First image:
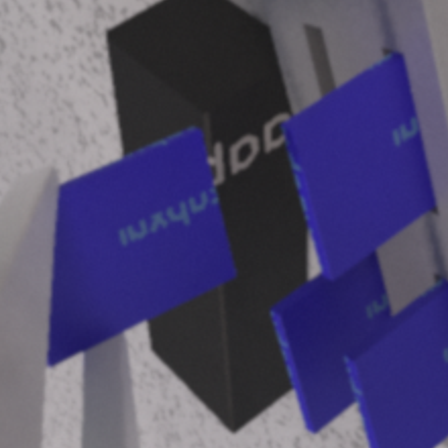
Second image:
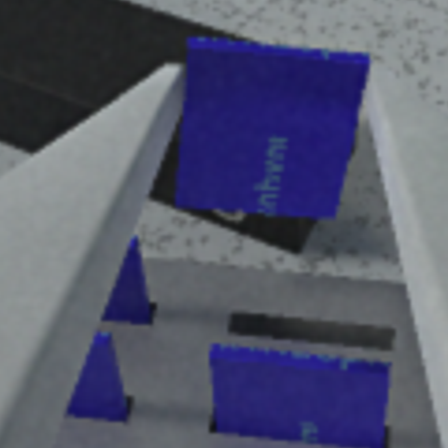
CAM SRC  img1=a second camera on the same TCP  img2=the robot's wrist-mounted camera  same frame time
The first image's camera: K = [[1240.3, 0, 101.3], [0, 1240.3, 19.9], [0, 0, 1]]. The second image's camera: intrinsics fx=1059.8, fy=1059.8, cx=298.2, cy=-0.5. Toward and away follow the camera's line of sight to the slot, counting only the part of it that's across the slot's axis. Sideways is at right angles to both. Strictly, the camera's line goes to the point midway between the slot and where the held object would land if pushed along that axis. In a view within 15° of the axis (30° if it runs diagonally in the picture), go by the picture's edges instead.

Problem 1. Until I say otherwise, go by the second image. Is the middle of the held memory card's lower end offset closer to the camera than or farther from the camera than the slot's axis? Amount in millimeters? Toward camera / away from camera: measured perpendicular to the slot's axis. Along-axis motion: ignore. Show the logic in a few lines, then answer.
The second image: leading end at (255, 208), slot at (311, 330)
The first image: leading end at (215, 202), slot at (331, 103)
Let g be the gap along the axis, d the offset away from the second image's camera, and s the offset to the right in the second image
s ≈ -8.2 mm
In the second image it looks 17.4 mm out along the axis: 0.52 g + 0.86 d + 0.04 s = 17.4
In the first image it looks 22.2 mm out along the axis: 0.86 g + 0.45 d - 0.24 s = 22.2
Solving: g = 18.6 mm, d = 9.3 mm
=> 9.3 mm farther
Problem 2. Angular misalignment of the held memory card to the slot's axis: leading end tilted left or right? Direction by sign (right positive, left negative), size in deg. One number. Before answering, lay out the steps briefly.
Leading end at (255, 208)
30 mm back along its center line: (278, 60)
If it were straight, that would be at (249, 67)
The difference has a component of 28.9 px right
At about 7.59 px/mm, that's 28.9 / 7.59 = 3.8 mm
Its back end leans asin(3.8 / 30) = 7° that way, so its leading end points left
=> -7
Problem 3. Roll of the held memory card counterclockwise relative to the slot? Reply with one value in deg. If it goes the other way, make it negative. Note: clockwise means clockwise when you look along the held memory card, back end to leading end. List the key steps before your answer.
Across its leading end, its midline runs from (175, 201) to (335, 214)
Matched to the slot, that would run from (177, 194) to (334, 221)
So it's rolled about 7° counterclockwise
=> 7
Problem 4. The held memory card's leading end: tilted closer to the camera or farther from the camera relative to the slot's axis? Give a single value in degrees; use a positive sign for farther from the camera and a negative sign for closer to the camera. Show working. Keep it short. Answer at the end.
If it were straight, the held memory card would be seen about 37° from end-on
It's seen about 40° from end-on
Its back end leans 40 - 37 = 3° farther from the camera, so its leading end points closer to the camera
=> -3
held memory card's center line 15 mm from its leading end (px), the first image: (129, 241)
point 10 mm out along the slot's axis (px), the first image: (280, 136)
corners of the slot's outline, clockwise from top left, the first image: (302, 22), (321, 28), (359, 180), (340, 172)
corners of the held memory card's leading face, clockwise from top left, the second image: (176, 196), (334, 209), (335, 220), (175, 207)
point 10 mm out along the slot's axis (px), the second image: (312, 294)
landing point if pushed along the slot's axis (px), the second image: (259, 279)
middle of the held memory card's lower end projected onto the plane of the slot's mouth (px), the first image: (308, 141)
